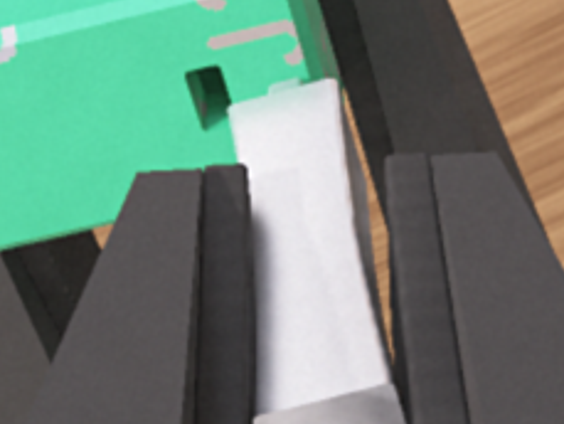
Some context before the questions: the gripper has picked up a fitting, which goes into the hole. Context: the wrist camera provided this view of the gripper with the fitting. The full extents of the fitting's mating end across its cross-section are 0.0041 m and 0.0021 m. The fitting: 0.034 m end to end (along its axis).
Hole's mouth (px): [211, 98]
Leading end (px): [292, 108]
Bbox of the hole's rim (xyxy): [182, 63, 239, 133]
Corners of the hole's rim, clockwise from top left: [182, 72], [219, 63], [239, 124], [202, 133]
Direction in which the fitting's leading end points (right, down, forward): [-0.10, -0.59, 0.80]
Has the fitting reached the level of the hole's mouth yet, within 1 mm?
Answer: Yes
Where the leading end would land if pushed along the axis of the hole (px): [292, 106]
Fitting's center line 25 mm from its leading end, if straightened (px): [302, 354]
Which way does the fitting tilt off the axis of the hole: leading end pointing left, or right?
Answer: Left
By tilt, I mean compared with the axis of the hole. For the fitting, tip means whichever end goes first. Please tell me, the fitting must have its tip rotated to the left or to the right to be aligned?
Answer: To the right.
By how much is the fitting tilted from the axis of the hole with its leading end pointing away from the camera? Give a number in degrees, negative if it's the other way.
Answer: 1
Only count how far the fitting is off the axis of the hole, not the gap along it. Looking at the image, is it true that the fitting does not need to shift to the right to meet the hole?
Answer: Yes
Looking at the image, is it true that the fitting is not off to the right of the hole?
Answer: No
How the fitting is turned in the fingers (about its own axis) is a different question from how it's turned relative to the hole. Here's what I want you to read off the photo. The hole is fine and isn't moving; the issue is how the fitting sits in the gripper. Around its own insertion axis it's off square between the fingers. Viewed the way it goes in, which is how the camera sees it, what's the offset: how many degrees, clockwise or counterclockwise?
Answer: 12 degrees counterclockwise
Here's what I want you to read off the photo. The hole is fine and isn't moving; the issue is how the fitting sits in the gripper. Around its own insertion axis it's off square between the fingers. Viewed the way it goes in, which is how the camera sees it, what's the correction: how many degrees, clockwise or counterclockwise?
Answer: 12 degrees clockwise
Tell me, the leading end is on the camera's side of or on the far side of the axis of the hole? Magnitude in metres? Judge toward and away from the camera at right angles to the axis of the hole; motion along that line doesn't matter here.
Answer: Far side, 0.0005 m
